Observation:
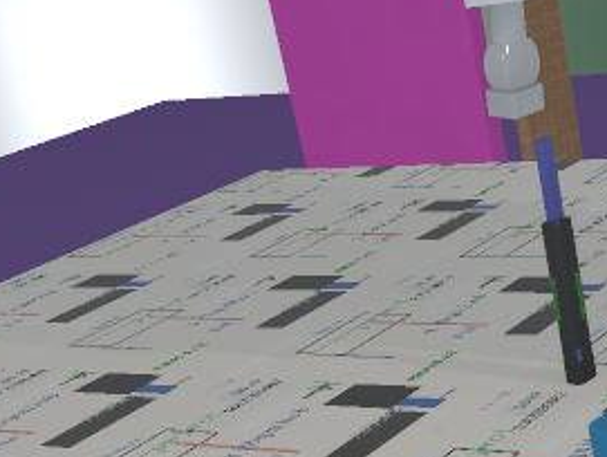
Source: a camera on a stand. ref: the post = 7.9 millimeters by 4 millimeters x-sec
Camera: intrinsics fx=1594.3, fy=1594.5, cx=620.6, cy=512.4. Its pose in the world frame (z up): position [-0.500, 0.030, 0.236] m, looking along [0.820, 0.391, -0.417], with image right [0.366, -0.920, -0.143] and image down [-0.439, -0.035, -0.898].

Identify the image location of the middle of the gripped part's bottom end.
(516, 112)
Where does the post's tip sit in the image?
(542, 138)
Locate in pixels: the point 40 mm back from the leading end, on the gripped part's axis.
(506, 11)
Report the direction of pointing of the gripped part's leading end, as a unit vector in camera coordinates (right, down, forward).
[0.06, 0.87, 0.48]
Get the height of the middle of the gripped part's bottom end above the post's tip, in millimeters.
11.8 mm
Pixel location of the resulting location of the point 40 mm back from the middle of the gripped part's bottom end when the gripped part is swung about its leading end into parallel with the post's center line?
(499, 11)
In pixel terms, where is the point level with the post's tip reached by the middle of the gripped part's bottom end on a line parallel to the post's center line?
(521, 140)
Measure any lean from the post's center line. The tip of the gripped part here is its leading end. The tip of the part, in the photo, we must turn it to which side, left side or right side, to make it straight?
right
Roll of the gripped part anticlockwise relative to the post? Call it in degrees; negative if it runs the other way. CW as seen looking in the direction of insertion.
-6
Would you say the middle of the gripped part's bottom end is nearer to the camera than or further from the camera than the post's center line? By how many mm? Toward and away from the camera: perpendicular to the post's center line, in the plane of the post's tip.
Unclear from this view: probably between 6.0 mm nearer and 13.0 mm further. I'd look again from closer, or from another side.
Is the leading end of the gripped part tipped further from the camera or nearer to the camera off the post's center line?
Further
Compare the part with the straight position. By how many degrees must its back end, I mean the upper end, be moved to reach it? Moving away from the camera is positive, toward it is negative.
+4°
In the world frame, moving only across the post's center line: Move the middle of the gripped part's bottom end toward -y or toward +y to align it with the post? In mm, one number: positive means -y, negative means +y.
8.8
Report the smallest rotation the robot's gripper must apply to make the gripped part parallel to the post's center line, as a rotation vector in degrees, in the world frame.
[-6, 2, 0]
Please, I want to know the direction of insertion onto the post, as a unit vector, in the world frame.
[0.00, 0.00, -1.00]
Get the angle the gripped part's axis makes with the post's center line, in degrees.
6°
